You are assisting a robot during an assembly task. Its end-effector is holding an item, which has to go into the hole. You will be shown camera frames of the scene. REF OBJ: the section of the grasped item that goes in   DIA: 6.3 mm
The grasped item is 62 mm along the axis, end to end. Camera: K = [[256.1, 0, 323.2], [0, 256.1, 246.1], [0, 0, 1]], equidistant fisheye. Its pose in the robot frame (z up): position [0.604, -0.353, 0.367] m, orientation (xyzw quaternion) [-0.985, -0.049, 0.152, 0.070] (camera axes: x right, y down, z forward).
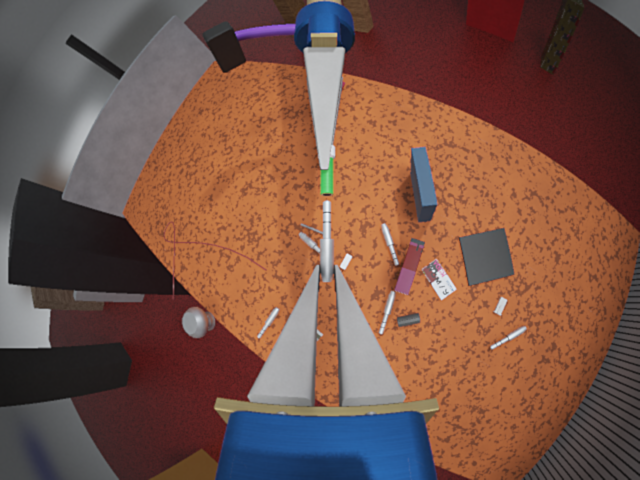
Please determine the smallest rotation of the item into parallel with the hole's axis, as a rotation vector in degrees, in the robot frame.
[0, 0, 0]
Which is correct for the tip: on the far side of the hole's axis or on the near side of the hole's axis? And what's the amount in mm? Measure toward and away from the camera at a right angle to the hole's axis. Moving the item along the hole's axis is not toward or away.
Hard to tell from this view: somewhere between 10.0 mm to the near side and 2.0 mm to the far side. I'd look again from closer, or from another side.
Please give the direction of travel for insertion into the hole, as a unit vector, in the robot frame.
[-0.11, 0.99, 0.05]
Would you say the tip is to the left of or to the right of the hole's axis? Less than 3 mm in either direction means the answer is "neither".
neither
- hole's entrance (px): (326, 194)
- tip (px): (327, 201)
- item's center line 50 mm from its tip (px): (327, 265)
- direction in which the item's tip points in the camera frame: [0.00, -0.99, 0.11]
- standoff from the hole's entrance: 5.6 mm
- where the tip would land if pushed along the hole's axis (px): (326, 194)
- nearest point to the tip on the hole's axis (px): (327, 201)
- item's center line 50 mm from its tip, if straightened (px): (327, 265)
